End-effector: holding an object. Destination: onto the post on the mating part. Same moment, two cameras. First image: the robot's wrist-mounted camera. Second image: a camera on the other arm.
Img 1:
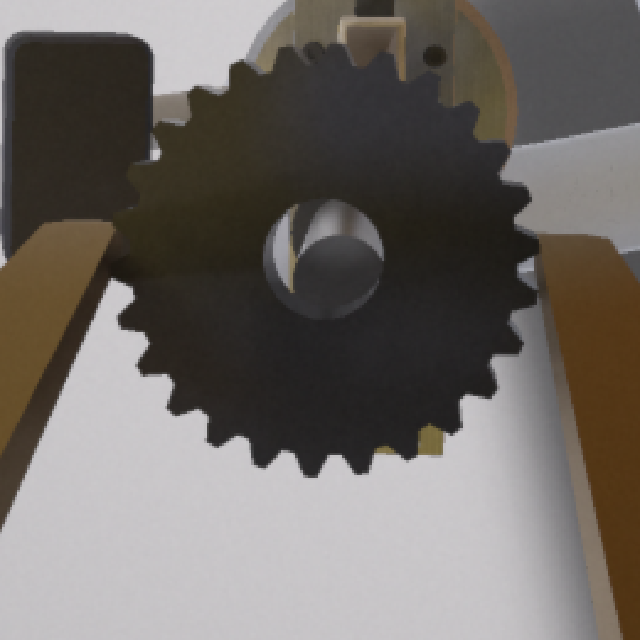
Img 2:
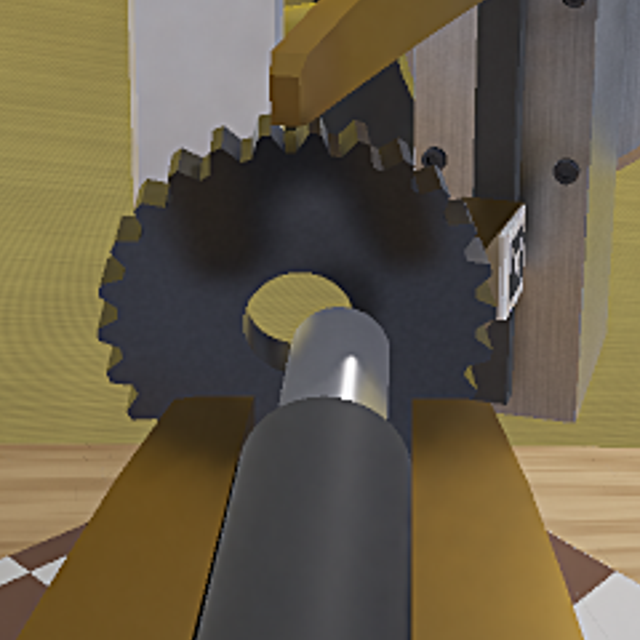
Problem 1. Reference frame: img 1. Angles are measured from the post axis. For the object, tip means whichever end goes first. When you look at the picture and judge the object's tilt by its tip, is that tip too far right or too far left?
The tip is too far right.
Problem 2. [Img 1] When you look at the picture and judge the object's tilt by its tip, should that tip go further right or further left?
The tip should go further left.
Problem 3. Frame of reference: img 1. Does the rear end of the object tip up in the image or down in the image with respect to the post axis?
Up
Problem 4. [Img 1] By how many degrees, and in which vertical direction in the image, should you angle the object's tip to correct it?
6° up
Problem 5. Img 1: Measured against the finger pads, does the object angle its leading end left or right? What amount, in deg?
Right, 2 degrees
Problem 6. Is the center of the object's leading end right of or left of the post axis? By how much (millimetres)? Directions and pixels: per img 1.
Left, 0.8 mm
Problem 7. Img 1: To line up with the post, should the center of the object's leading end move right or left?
Right
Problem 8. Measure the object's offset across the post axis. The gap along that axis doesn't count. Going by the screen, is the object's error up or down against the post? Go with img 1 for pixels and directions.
The error is up on the screen.
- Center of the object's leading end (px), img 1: (329, 249)
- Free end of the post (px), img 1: (339, 281)
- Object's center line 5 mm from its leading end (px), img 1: (325, 255)
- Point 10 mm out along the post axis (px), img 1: (335, 304)
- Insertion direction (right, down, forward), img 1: [0.01, -0.06, 1.00]
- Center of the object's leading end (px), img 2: (299, 323)
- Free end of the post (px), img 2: (340, 352)
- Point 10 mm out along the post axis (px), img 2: (344, 316)
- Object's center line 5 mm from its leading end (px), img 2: (298, 305)
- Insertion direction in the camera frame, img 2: [-0.01, 0.33, -0.95]
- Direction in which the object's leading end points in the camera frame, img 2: [0.09, 0.35, -0.93]
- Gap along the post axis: 5.5 mm
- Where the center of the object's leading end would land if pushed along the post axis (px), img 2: (295, 344)
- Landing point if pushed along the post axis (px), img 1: (332, 239)
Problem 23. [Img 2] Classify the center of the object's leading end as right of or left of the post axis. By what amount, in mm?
Left, 4.9 mm
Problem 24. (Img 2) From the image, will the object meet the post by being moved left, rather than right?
No
